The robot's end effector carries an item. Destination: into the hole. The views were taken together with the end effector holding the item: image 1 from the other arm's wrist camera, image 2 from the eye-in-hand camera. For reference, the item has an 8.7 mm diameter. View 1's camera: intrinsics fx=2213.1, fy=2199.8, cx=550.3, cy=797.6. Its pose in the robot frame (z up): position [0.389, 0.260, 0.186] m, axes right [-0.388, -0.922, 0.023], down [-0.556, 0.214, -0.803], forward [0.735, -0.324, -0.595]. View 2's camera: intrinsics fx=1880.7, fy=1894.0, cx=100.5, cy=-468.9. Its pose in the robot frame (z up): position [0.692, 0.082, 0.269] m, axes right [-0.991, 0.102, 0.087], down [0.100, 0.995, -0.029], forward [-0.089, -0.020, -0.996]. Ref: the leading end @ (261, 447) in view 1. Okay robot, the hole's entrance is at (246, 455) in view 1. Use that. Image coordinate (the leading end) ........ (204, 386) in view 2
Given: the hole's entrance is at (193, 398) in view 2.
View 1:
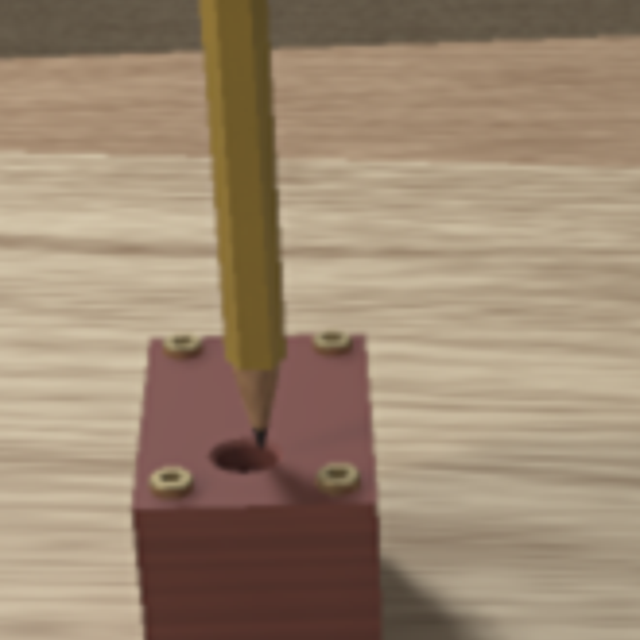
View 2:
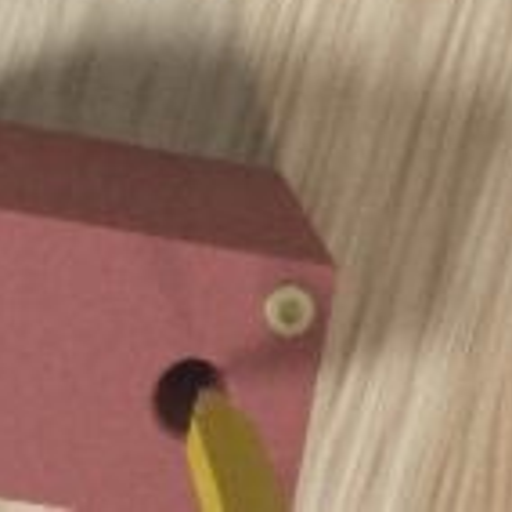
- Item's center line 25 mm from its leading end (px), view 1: (251, 285)
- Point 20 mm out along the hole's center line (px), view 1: (237, 328)
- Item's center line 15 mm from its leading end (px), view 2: (222, 441)
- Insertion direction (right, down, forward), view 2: [-0.09, 0.03, 1.00]
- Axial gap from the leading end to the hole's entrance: 1.7 mm
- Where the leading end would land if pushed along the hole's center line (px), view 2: (202, 380)
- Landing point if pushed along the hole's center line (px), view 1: (262, 457)
